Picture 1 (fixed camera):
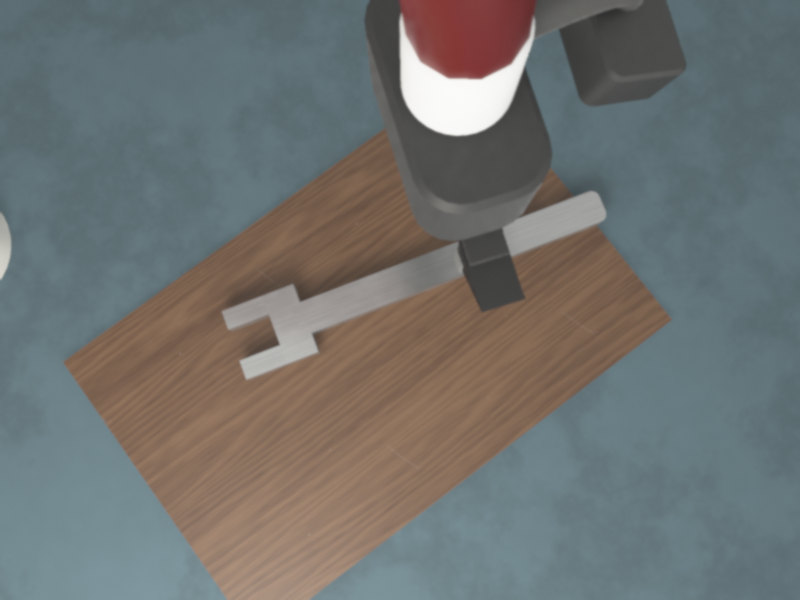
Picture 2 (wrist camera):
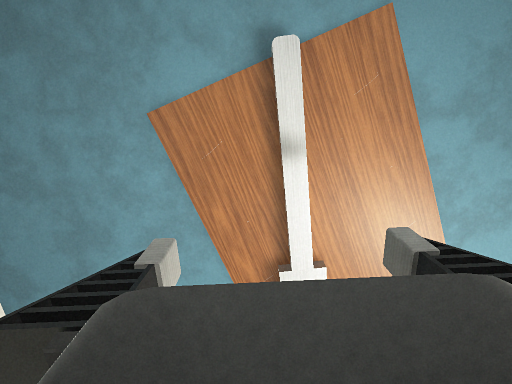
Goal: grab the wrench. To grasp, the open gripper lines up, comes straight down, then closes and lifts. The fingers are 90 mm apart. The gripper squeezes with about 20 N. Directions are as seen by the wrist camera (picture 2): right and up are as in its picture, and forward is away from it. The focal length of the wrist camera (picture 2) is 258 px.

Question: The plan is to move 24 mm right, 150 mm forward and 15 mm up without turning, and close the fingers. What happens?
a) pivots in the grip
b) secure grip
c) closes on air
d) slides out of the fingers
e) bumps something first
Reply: b

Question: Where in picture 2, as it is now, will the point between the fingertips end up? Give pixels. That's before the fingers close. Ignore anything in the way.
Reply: (290, 203)

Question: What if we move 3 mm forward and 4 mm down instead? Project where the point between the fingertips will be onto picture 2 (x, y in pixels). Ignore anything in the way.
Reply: (280, 258)

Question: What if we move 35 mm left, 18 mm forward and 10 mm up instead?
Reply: (209, 223)

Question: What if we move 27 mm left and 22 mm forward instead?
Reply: (225, 242)

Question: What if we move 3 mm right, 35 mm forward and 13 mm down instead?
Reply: (281, 260)
